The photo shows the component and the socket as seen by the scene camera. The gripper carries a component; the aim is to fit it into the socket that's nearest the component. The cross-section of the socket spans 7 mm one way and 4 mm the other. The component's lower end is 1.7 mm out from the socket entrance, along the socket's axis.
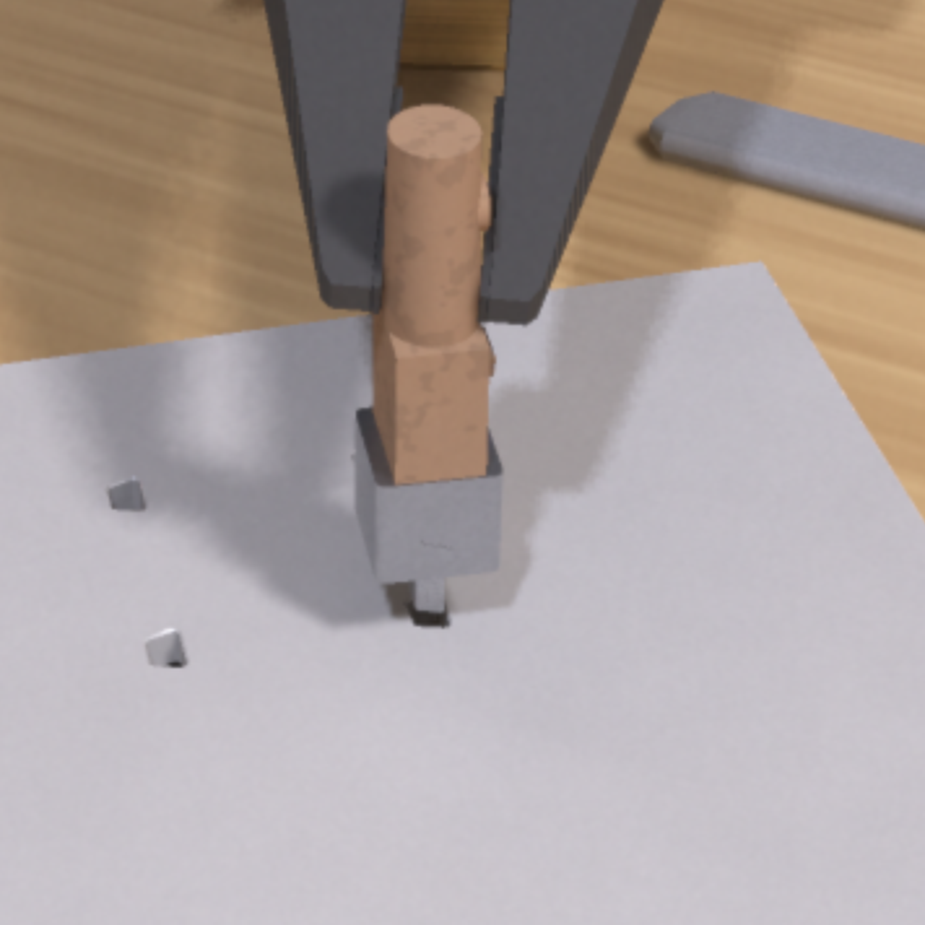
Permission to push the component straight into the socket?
Not yet. Swing the component's top 3° to the left and 4° further from the camera, pivoting on its bottom. Then guide it straight in.

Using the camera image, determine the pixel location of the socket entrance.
[427, 610]

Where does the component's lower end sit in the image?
[425, 597]

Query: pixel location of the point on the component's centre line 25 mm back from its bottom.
[428, 414]

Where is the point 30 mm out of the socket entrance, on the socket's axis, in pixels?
[418, 381]

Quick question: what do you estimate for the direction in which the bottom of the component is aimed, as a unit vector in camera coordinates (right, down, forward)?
[0.00, 0.82, 0.58]

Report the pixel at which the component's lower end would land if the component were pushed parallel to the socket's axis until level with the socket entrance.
[425, 609]

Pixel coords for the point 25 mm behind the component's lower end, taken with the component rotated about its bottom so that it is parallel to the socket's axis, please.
[418, 406]
